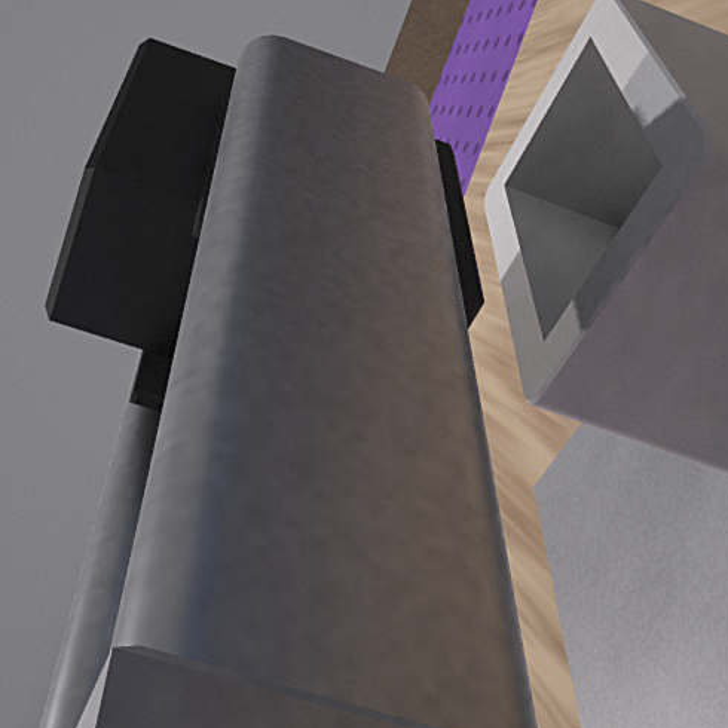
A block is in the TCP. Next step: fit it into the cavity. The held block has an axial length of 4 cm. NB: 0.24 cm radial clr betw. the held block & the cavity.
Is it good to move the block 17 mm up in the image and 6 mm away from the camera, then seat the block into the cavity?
Yes. It's already straight, so go ahead.
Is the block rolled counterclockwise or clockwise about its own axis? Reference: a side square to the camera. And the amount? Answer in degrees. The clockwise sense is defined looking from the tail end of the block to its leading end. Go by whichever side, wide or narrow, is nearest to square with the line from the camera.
31 deg clockwise
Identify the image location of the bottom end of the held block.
[435, 279]
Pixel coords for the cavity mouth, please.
[568, 177]
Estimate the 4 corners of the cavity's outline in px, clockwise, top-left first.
[590, 36], [662, 166], [543, 342], [504, 185]
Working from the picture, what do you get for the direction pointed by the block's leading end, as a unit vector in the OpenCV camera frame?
[0.94, 0.31, 0.12]
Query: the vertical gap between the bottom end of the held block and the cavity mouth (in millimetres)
12
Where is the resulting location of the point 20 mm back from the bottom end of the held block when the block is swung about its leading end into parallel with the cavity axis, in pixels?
[270, 220]
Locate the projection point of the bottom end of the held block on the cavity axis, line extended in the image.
[473, 140]
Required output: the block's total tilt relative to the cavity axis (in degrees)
2
